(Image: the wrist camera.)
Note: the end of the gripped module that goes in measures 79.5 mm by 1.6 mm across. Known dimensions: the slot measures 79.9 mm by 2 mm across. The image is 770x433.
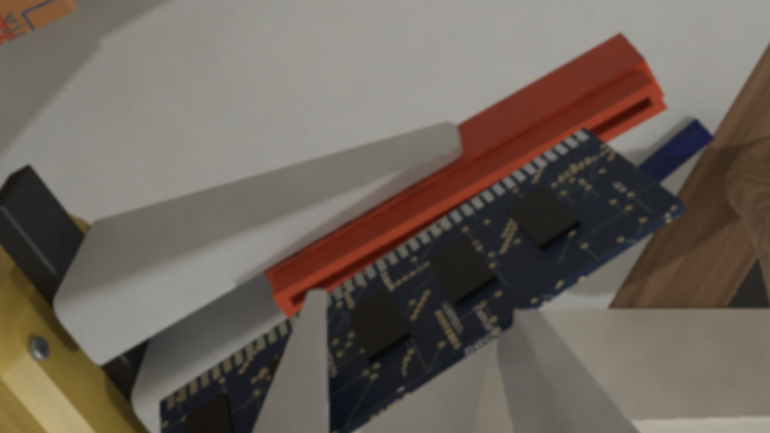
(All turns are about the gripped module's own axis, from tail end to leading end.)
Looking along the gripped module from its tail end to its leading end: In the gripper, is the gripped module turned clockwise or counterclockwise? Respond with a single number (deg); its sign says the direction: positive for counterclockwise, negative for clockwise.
30
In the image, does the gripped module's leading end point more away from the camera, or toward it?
Away
